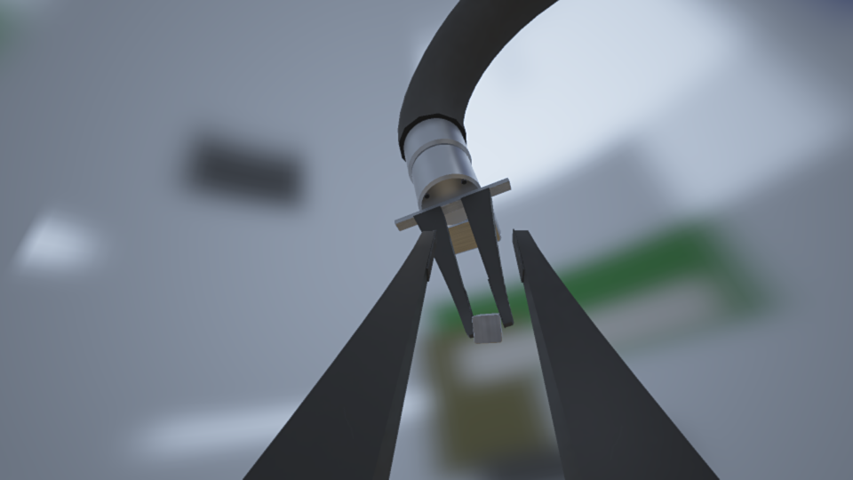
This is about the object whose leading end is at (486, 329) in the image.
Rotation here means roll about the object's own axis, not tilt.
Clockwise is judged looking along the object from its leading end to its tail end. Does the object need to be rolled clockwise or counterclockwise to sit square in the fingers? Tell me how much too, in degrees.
counterclockwise, 13.5°

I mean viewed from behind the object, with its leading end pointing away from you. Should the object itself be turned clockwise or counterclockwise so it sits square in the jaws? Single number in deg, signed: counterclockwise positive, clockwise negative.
-13.5

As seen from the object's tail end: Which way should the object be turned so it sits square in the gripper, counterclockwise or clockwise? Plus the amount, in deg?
clockwise, 13.5°
